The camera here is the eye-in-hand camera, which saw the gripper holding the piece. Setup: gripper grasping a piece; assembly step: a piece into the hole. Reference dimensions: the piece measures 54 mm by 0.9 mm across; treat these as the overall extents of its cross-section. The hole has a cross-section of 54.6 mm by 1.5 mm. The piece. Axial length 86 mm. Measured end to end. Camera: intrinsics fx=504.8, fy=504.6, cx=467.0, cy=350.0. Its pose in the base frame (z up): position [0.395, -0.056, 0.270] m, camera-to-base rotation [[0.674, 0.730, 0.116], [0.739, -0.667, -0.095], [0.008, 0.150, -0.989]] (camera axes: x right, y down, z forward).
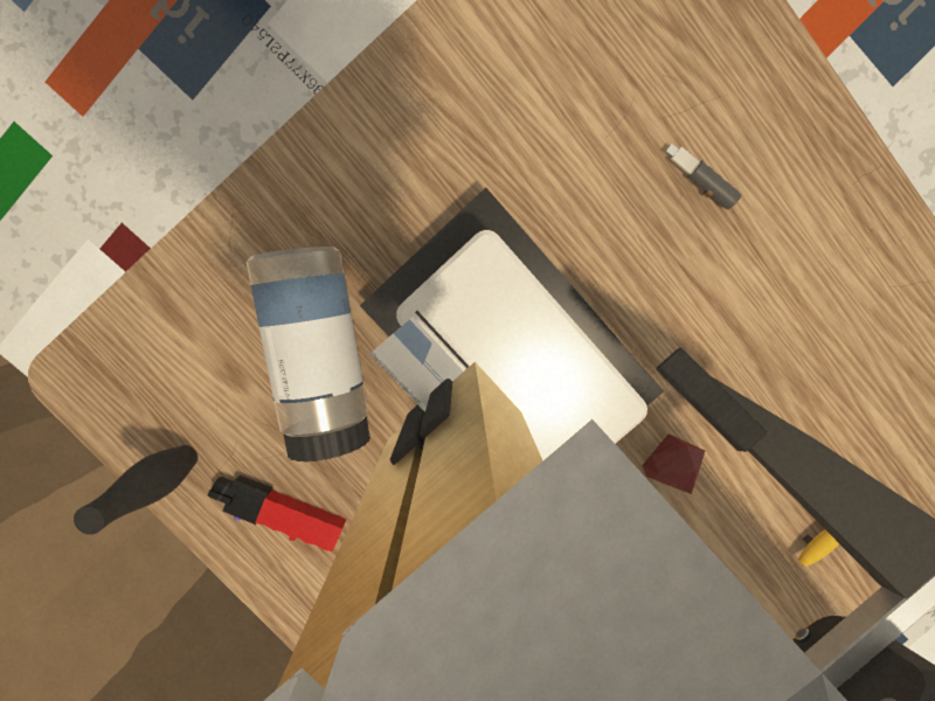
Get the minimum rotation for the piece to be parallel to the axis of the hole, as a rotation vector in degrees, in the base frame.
[0, 0, 0]

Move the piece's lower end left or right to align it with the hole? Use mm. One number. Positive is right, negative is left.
0.3

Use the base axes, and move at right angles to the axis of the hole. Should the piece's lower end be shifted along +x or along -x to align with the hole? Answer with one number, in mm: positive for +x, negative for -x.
-0.5

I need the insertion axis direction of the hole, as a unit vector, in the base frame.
[0.00, 0.00, -1.00]

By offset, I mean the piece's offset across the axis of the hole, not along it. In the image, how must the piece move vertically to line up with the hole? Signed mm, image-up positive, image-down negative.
+0.9 mm

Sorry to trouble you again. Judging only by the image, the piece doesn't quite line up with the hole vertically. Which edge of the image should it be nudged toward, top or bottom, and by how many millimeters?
Top, 0.9 mm

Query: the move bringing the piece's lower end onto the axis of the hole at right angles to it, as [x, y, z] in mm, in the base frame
[-0.5, 0.8, 0.0]
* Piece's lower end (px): (460, 369)
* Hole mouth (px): (461, 360)
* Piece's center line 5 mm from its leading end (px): (460, 372)
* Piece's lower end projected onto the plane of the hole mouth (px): (460, 362)
